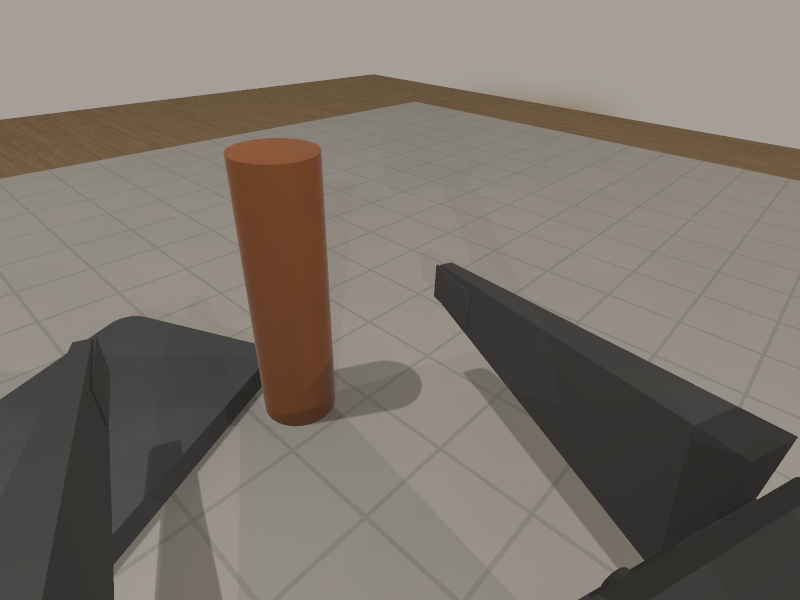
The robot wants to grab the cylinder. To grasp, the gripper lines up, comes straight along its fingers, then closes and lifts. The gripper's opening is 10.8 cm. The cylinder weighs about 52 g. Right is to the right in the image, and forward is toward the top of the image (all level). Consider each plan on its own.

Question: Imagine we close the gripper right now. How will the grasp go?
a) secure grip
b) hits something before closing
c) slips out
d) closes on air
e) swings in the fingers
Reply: c

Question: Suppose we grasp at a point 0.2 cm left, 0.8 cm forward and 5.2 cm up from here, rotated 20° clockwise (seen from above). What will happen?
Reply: It's held firmly, and lifts cleanly.

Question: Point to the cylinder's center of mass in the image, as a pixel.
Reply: (289, 295)
